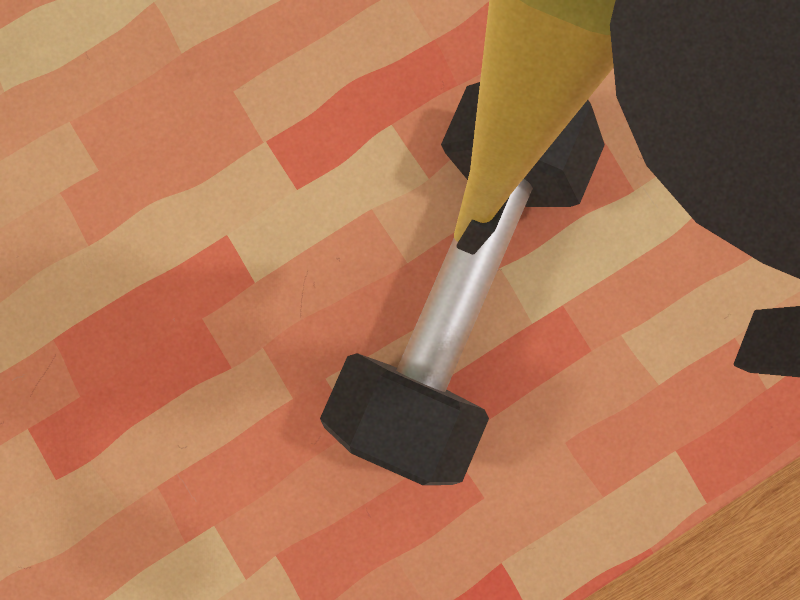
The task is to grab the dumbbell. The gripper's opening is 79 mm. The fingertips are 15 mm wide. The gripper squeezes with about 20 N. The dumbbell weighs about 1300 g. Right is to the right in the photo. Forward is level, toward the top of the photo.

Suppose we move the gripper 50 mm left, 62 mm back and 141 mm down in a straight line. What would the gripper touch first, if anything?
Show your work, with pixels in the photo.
Path of the gripper's tip: (613, 282) to (420, 429)
Height above the table: 129 mm to -12 mm
After 92 mm, a finger hits the dumbbell at (378, 365).
Answer: The dumbbell
